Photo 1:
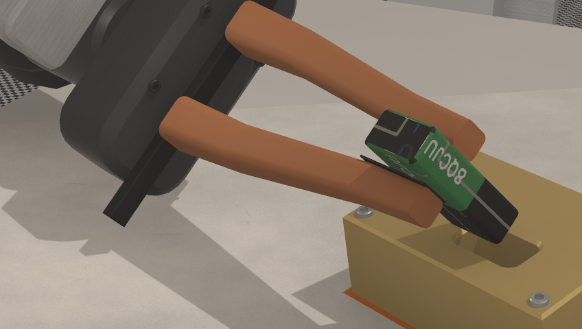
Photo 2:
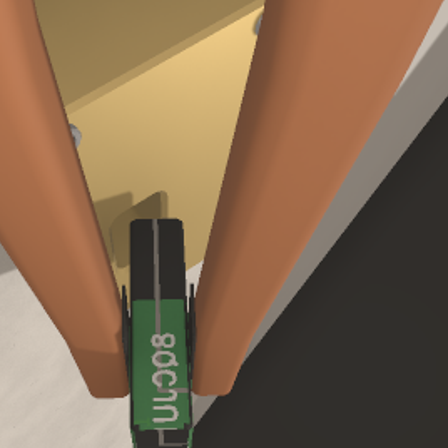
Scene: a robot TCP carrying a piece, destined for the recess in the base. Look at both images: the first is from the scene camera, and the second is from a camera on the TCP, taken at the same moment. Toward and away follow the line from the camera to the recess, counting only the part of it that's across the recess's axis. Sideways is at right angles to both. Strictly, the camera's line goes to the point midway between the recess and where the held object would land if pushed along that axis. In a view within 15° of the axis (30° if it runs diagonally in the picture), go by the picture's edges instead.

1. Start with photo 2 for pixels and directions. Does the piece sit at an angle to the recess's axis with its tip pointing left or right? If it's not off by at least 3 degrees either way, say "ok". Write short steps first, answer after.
Tip at (156, 245)
50 mm back along its center line: (161, 426)
If it were straight, that would be at (281, 390)
The difference has a component of 110.7 px left
At about 4.32 px/mm, that's 110.7 / 4.32 = 25.6 mm
Its back end leans asin(25.6 / 50) = 31° that way, so its tip points right
Answer: right
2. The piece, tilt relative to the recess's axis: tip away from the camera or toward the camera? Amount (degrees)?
18 degrees away
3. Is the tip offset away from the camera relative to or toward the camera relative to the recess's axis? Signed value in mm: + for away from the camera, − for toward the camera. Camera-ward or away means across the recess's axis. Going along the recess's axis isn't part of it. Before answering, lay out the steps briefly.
Photo 2: tip at (156, 245), recess at (140, 235)
Photo 1: tip at (485, 218), recess at (496, 242)
Let g be the gap along the axis, d the offset away from photo 2's camera, and s the offset to the right in photo 2
s ≈ 1.6 mm
In photo 2 it looks 4.6 mm out along the axis: 0.88 g + 0.48 d = 4.6
In photo 1 it looks -3.2 mm across the axis (right is positive): 0.92 d + 0.39 s = -3.2
Solving: g = 7.5 mm, d = -4.2 mm
Answer: -4.2
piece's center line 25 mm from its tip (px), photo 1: (447, 181)
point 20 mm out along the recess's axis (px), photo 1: (494, 190)
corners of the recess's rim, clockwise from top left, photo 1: (451, 238), (483, 217), (543, 245), (510, 267)
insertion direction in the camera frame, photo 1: [0.13, 0.85, 0.51]
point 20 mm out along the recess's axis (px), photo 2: (185, 287)
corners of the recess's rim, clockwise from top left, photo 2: (112, 222), (163, 190), (164, 247), (120, 275)
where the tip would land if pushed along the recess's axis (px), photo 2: (139, 225)
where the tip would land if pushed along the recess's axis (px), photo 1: (486, 237)
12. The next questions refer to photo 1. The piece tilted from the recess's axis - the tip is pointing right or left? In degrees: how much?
26 degrees right
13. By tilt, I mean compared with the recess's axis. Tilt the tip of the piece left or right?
Left
